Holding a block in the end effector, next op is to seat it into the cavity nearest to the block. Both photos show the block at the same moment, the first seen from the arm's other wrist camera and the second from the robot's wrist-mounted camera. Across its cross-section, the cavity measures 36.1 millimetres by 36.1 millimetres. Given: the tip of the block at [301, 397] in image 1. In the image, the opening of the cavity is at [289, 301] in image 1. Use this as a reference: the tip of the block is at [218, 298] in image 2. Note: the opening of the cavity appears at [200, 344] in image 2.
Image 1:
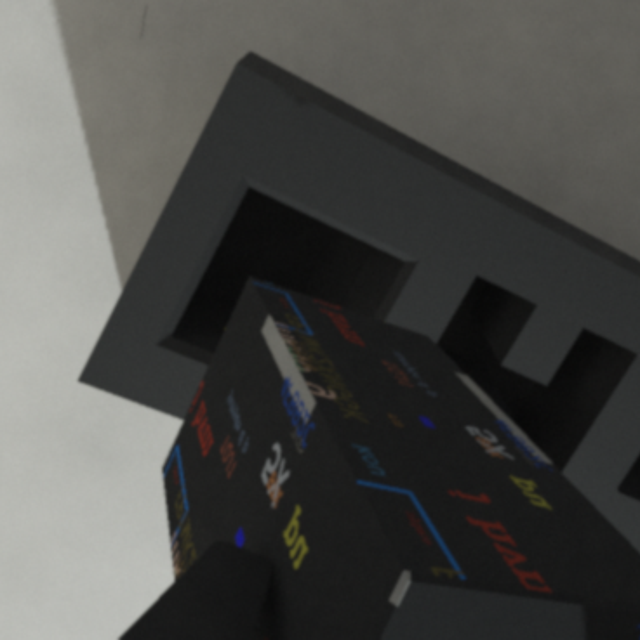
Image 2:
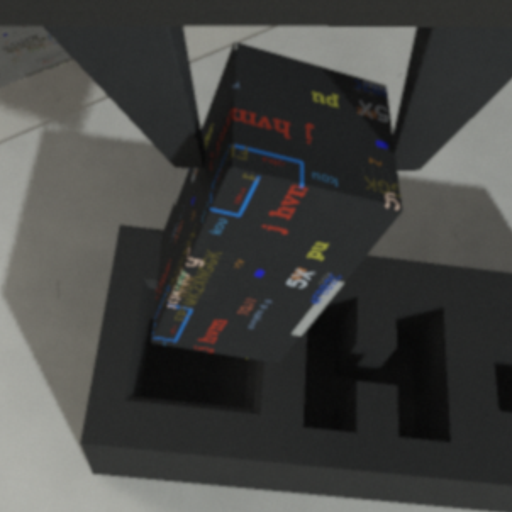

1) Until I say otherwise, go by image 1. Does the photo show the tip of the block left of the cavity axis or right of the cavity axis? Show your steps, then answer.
Tip at [301, 397], cavity at [289, 301]
Gap along the axis ≈ 35.8 mm
Pushed straight in, it lands at [301, 310]
Its miss has a component of 11.4 px right
Scale that way ≈ 4.87 px/mm
Offset = 11.4 / 4.87 = 2.3 mm
=> Right
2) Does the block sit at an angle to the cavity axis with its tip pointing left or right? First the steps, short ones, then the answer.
Tip at [301, 397]
30 mm back along its center line: [356, 508]
If it were straight, that would be at [302, 519]
The difference has a component of 54.5 px right
At about 8.08 px/mm, that's 54.5 / 8.08 = 6.7 mm
Its tail end leans asin(6.7 / 30) = 13° that way, so its tip points left
=> Left
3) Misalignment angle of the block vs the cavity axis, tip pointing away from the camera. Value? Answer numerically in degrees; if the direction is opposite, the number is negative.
+1
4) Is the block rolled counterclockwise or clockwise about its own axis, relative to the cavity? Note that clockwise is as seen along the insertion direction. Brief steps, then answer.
Across its tip, its midline runs from [261, 482] to [342, 309]
Matched to the cavity, that would run from [258, 482] to [345, 310]
So it's rolled about 2° counterclockwise
=> Counterclockwise
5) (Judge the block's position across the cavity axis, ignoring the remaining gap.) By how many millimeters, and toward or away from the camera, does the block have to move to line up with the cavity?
2.1 mm toward the camera.
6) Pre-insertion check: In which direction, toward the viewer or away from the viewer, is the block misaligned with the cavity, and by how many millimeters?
Away from the viewer, 2.1 mm
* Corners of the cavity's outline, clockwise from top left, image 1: [248, 188], [406, 264], [327, 403], [169, 340]
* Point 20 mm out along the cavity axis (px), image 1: [288, 343]
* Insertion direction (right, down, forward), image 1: [-0.18, -0.28, 0.94]
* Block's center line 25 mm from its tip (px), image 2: [248, 244]
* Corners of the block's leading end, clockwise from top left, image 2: [163, 236], [275, 259], [276, 362], [152, 342]
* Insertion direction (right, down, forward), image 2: [-0.12, 0.43, 0.89]
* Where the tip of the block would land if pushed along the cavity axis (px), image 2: [209, 348]
